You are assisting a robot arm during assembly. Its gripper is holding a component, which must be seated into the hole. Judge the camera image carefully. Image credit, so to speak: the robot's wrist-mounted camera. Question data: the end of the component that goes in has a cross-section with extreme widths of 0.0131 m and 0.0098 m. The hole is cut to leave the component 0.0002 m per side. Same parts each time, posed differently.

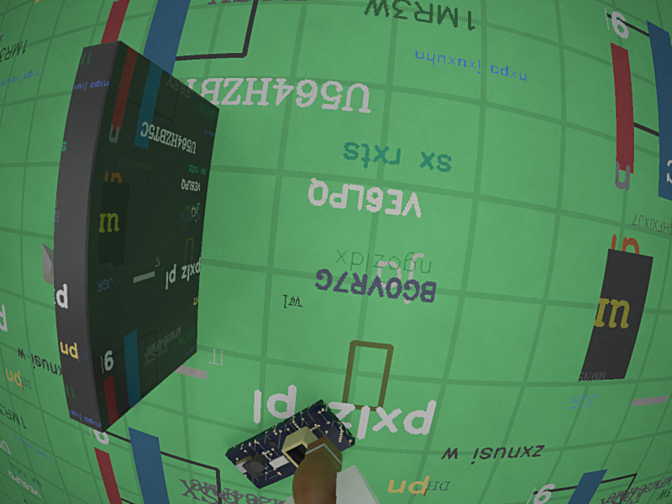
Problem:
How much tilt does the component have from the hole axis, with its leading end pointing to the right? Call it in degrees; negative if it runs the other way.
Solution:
-1

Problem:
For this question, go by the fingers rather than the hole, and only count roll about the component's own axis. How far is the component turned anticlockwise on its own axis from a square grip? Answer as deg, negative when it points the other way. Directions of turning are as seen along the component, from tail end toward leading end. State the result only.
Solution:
-1

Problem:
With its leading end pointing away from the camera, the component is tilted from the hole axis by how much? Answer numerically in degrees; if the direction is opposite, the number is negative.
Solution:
+2

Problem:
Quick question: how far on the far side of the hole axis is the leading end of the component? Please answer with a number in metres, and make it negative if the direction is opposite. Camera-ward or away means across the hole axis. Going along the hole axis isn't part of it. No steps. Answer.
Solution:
-0.0091
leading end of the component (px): [325, 448]
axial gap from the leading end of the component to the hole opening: 0.0016 m

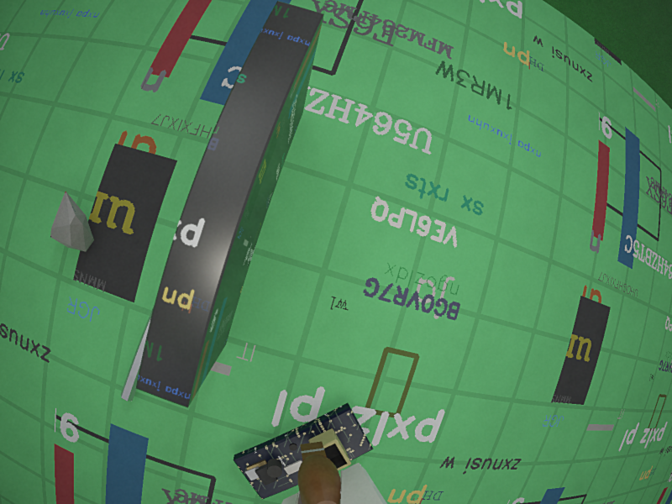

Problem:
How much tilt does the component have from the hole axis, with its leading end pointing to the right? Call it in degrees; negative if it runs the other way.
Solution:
0

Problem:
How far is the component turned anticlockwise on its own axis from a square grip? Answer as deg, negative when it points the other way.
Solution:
-31

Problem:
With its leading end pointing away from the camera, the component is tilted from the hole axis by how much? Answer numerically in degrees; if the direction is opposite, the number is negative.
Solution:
0

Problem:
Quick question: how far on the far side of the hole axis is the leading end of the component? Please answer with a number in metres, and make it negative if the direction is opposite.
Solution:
-0.0056
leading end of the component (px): [312, 454]
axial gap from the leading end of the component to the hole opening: 0.0014 m
